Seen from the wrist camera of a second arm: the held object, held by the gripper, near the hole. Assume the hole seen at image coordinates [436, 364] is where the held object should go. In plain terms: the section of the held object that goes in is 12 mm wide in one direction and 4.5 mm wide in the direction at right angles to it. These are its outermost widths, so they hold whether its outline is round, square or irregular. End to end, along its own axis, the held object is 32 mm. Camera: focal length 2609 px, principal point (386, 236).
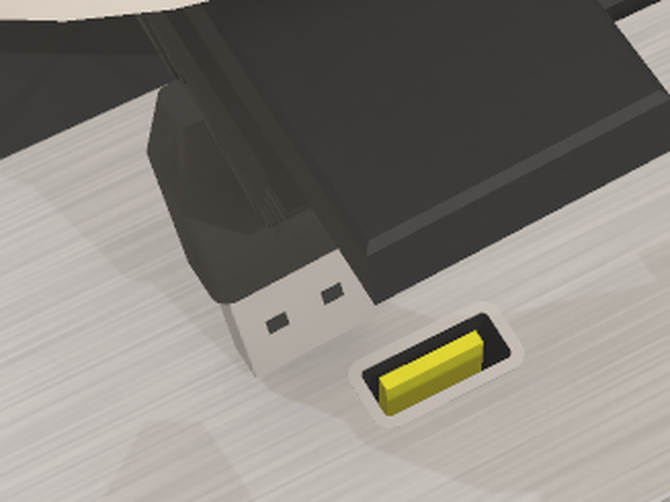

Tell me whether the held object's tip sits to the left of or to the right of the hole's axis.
left
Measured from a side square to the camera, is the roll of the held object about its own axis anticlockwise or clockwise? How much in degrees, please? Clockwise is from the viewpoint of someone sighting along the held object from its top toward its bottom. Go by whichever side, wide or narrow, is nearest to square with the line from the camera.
anticlockwise, 12.3°
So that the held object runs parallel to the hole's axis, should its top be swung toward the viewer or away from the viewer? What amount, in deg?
toward, 9.9°
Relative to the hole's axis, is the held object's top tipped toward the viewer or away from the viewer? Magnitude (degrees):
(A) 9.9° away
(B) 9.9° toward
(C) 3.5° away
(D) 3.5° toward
A
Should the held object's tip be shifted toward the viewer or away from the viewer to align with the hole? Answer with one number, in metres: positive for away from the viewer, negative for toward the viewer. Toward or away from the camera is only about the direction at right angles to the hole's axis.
-0.0029
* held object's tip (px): (306, 331)
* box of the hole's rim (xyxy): [358, 310, 514, 418]
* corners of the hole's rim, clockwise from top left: (358, 372), (485, 310), (514, 355), (387, 418)
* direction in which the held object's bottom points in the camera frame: [0.18, 0.63, 0.76]
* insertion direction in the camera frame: [0.00, 0.50, 0.87]
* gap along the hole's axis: 0.0010 m
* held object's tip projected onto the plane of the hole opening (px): (307, 336)
